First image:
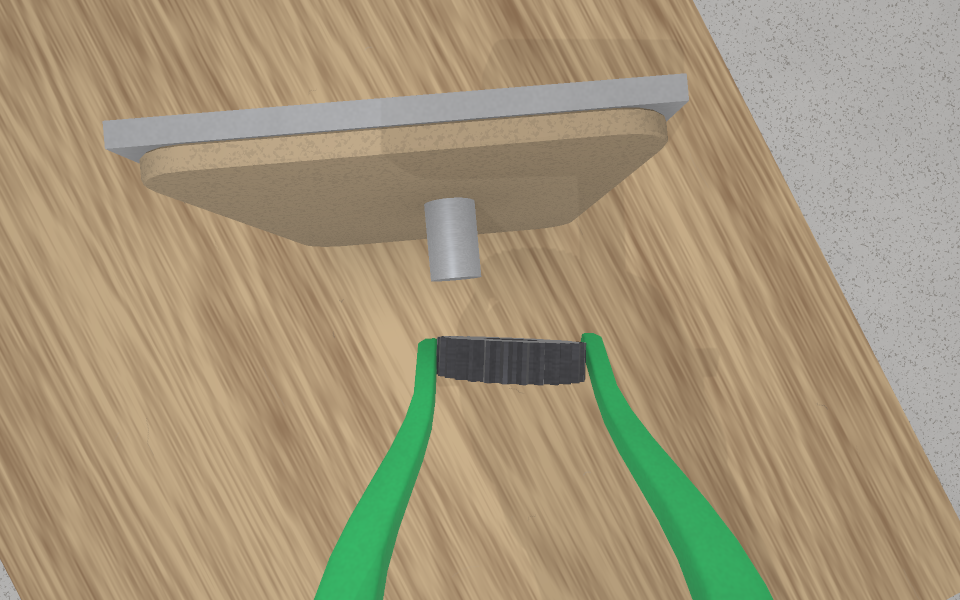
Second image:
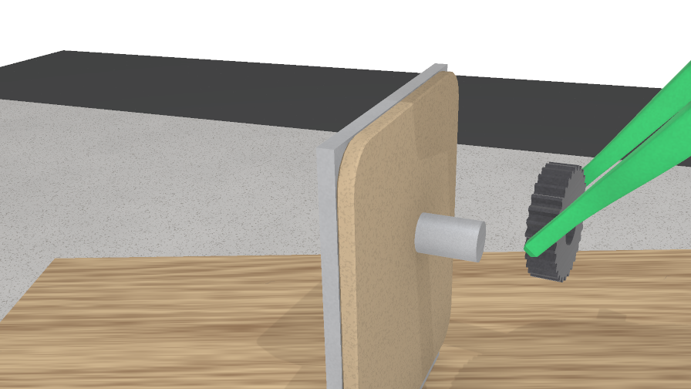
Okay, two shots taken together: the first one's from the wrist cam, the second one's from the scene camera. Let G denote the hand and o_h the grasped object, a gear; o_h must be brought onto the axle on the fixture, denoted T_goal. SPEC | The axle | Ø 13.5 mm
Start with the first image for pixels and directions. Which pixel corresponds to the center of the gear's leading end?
(511, 339)
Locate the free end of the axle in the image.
(456, 278)
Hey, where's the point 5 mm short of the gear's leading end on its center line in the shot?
(510, 358)
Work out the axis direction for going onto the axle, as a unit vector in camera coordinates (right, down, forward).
[-0.09, -1.00, 0.01]
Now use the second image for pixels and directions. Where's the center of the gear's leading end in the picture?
(542, 219)
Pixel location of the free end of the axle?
(481, 241)
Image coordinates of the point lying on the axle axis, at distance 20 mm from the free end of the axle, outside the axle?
(544, 251)
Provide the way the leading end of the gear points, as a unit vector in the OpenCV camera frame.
[-0.86, -0.14, 0.49]
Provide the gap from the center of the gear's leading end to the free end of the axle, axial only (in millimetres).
17.0
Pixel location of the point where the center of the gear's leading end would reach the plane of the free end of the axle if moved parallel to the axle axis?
(490, 212)
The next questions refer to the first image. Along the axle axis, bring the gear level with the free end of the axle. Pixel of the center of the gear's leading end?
(505, 273)
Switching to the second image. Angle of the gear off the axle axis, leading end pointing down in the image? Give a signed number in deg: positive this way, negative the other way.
-1
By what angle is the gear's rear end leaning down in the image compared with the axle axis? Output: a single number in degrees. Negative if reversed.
1
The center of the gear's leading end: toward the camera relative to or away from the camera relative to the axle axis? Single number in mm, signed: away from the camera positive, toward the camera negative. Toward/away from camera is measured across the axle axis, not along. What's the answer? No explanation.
9.4
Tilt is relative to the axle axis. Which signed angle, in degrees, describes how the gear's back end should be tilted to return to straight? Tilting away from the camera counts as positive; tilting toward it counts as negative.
+8°
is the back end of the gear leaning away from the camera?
no
